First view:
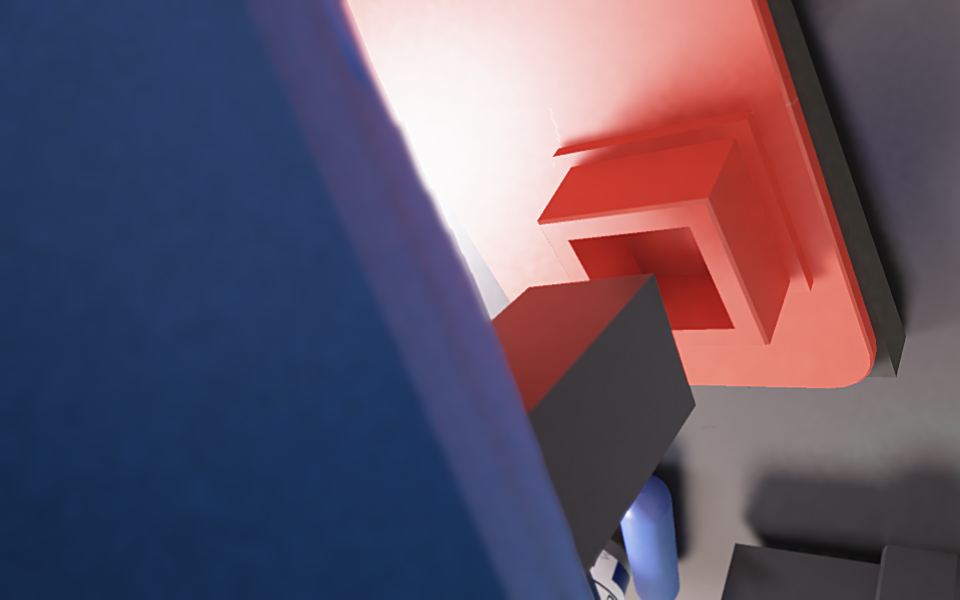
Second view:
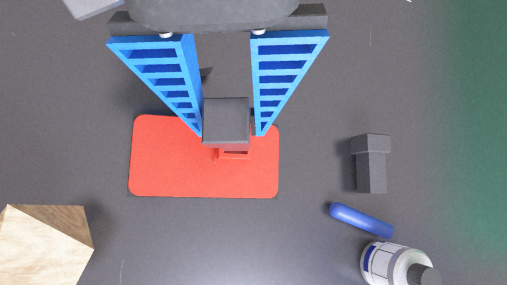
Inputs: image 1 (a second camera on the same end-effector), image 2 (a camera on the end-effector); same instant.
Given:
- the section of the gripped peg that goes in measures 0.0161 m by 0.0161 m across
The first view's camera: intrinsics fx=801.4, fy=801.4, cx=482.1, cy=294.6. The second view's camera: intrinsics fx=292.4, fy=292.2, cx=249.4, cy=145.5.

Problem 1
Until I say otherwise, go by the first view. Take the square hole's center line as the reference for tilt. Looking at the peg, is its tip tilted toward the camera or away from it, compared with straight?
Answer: away
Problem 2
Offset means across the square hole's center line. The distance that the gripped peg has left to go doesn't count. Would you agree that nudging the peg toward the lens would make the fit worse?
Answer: Yes
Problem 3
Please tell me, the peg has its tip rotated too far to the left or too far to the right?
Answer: Too far to the right.
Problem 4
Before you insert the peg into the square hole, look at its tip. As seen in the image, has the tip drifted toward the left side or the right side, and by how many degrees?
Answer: The right side, 10 degrees
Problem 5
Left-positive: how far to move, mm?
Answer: -1.2 mm
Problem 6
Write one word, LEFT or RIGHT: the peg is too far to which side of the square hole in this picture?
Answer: LEFT
